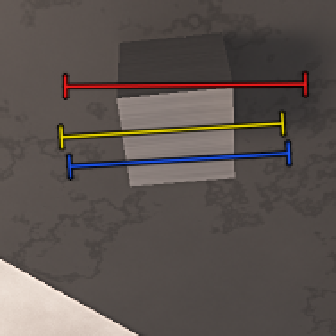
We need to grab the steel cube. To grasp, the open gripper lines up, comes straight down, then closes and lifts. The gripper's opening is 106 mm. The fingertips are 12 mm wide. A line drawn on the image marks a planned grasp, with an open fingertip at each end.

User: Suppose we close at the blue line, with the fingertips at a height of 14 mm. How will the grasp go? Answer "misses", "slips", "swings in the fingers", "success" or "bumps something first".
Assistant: misses
